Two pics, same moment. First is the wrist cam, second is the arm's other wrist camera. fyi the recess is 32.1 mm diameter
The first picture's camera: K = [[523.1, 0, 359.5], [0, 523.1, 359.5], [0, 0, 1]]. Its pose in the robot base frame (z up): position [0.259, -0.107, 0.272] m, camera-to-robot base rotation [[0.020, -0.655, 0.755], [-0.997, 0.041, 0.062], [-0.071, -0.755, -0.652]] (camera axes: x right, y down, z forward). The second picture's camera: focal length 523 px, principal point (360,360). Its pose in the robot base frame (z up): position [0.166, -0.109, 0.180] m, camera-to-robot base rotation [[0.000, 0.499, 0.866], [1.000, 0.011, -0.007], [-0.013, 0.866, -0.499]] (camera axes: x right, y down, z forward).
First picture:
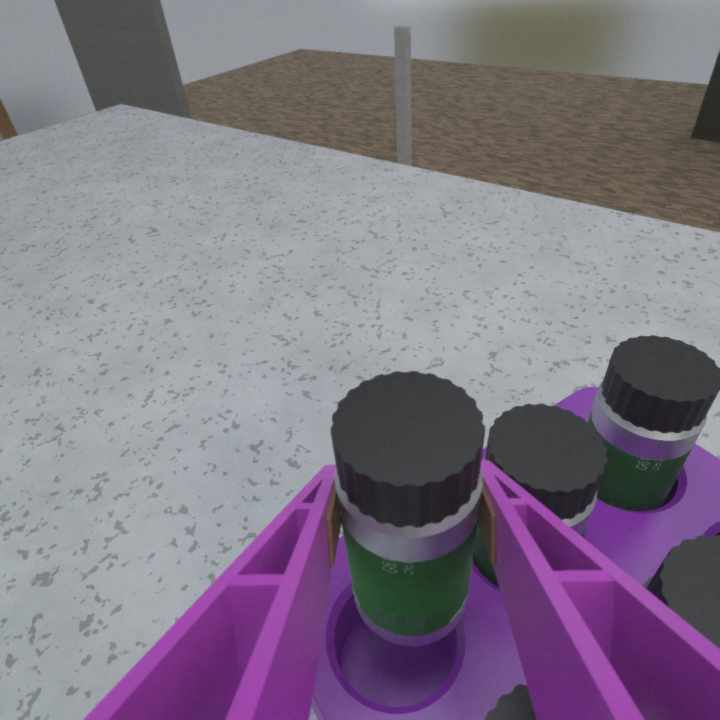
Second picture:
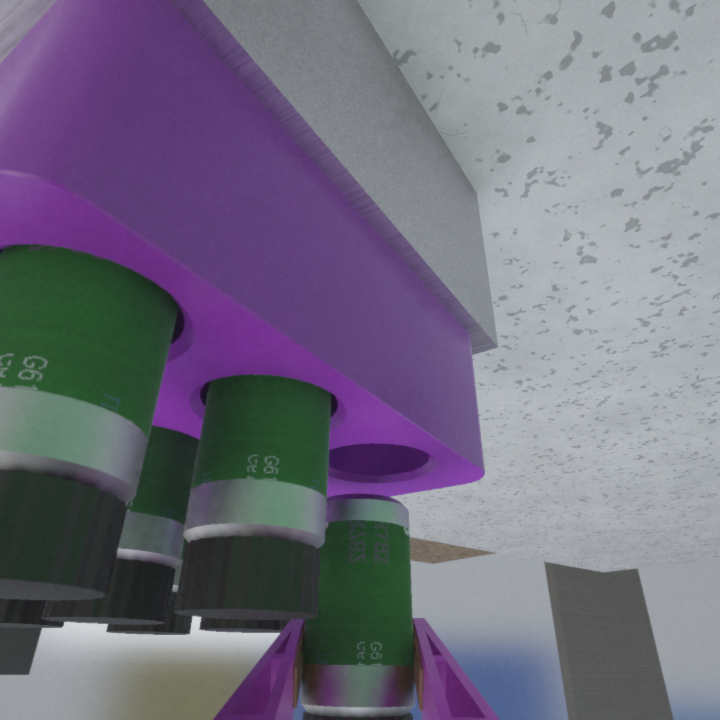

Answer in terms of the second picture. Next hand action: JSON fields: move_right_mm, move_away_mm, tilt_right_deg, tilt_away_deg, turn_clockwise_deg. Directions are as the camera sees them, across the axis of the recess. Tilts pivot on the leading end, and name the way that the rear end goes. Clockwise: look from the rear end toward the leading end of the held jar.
{"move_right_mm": 4.4, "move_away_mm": -6.5, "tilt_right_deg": 0, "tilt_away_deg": 0, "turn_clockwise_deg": 0}
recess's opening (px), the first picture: (394,633)
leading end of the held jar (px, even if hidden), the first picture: (409,589)
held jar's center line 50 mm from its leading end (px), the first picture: (407,468)
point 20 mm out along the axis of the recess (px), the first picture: (392,597)
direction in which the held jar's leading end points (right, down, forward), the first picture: [0.07, 0.75, 0.65]
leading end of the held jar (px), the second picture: (360,504)
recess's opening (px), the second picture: (375,465)
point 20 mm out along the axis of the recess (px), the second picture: (375,535)
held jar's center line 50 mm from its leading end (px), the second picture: (357,706)
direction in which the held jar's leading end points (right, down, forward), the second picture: [0.01, -0.87, 0.50]
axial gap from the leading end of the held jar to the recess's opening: 10.1 mm
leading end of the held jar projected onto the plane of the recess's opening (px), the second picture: (360,472)
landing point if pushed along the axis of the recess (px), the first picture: (410,607)
